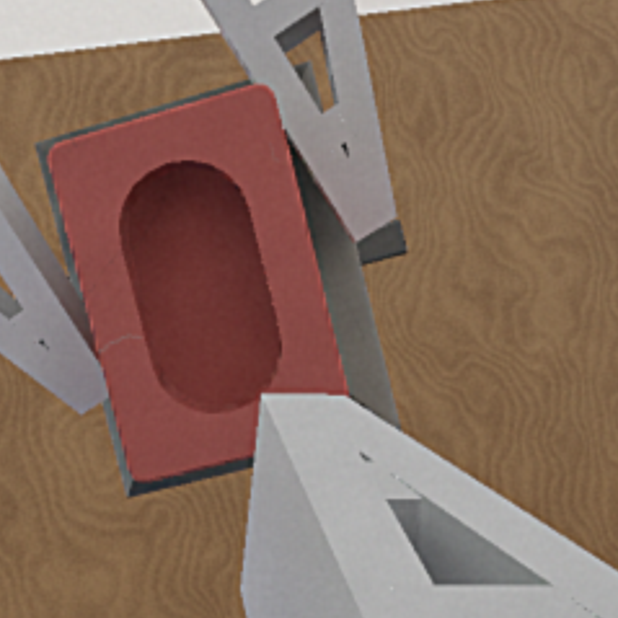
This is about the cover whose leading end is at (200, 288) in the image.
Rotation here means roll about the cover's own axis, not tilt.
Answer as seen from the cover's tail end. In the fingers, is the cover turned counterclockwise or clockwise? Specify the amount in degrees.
17.6 degrees counterclockwise
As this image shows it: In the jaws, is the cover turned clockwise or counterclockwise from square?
Clockwise
